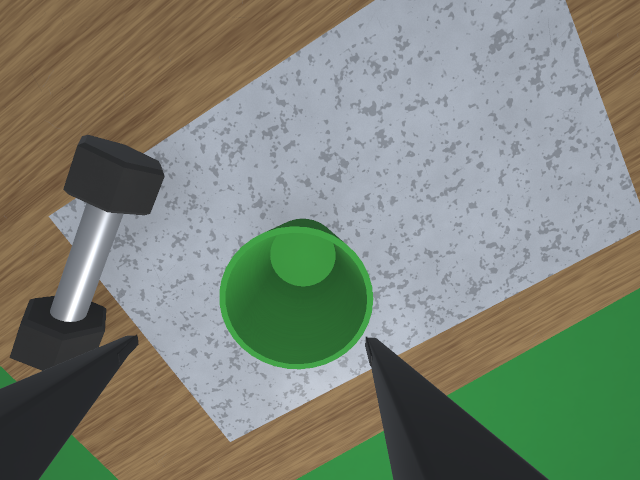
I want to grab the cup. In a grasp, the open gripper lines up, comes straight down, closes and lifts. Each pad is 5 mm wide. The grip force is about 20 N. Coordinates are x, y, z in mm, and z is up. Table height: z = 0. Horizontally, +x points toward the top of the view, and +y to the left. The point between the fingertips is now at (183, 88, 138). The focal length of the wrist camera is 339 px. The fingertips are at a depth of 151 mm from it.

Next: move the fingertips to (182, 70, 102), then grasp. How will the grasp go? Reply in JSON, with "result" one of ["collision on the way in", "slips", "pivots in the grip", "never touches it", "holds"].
{"result": "never touches it"}

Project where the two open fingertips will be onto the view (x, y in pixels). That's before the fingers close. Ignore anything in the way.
(205, 305) and (388, 306)

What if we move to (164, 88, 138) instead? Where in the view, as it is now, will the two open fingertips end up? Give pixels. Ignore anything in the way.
(143, 377) and (363, 378)

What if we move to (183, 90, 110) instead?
(160, 311) and (352, 313)

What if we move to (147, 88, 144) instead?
(141, 417) and (364, 418)

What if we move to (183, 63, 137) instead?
(194, 337) and (418, 339)
